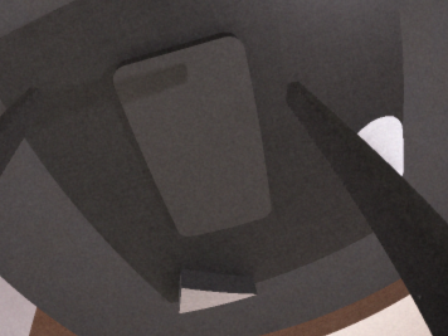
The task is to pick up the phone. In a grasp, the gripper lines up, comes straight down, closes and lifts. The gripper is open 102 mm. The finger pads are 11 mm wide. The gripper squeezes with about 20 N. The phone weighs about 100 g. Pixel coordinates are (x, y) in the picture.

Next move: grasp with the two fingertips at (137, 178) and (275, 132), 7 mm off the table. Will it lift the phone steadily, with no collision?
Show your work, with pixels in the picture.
Way in: clear.
The fingers overlap it by 3 mm from their tips.
Width at the pads: 79 mm
Once gripped, the pads press on it about 5° from head-on.
Weight: about 100 g
Center of mass: (206, 156), 1 mm horizontally from the middle of where it's gripped
The pads can hold that.
Answer: Yes.
